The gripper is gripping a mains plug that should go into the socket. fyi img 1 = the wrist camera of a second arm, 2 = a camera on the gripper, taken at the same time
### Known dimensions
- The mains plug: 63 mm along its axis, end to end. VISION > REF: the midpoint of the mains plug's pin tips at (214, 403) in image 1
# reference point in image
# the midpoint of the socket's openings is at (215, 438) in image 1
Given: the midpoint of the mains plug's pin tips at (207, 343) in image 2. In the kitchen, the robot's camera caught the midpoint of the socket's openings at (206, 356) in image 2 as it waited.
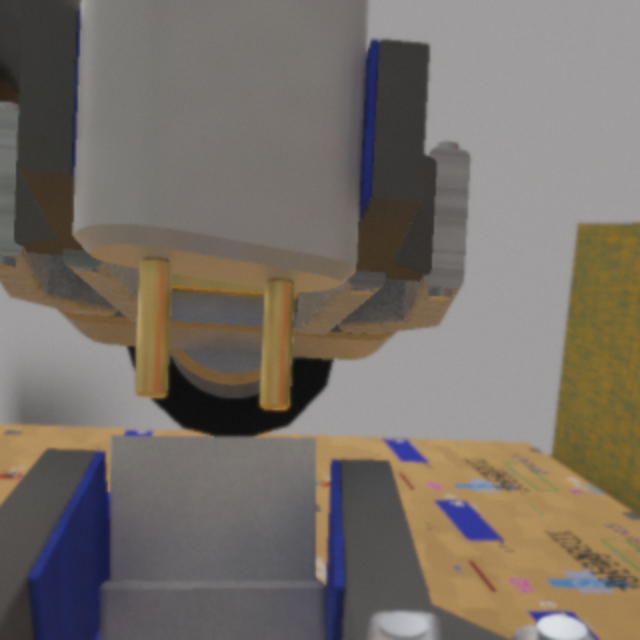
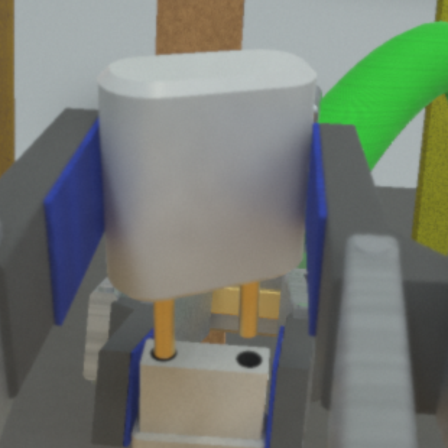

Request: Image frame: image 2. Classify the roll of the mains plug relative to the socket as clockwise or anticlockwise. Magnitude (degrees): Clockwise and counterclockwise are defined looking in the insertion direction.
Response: 25° anticlockwise
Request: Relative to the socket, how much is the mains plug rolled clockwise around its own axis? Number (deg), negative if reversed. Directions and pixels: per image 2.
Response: -25
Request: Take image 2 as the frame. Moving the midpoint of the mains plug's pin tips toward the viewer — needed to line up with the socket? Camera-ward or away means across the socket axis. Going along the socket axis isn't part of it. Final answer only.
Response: no
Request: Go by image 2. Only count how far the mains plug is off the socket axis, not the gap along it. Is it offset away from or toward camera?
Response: Toward
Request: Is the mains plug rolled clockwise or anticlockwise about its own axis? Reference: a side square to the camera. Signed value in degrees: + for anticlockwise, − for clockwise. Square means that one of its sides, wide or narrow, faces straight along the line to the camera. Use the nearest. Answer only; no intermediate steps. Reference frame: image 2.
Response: 20
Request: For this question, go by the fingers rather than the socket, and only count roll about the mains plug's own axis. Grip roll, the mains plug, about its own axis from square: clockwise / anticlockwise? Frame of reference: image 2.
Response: anticlockwise
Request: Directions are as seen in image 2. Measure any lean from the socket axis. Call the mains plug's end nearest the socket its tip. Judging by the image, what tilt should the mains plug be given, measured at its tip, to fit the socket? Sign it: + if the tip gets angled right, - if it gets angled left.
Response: -2°
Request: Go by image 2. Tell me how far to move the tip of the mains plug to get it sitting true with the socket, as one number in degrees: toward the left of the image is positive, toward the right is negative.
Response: 2°
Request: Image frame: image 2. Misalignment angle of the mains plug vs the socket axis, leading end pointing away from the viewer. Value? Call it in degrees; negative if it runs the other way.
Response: -2
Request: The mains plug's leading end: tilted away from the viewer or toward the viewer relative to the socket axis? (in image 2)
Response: toward
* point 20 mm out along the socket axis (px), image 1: (215, 294)
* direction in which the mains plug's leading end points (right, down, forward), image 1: [-0.05, 1.00, 0.05]
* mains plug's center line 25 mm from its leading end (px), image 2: (208, 243)
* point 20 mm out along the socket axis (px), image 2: (211, 281)
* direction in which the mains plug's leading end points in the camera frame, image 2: [-0.07, 0.90, 0.43]
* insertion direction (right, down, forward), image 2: [-0.12, 0.89, 0.45]
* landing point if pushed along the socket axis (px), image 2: (206, 361)
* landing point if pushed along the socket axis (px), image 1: (214, 439)
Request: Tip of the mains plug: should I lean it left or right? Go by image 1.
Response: Right.
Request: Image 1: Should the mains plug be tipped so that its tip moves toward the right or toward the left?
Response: Its tip should move toward the right.
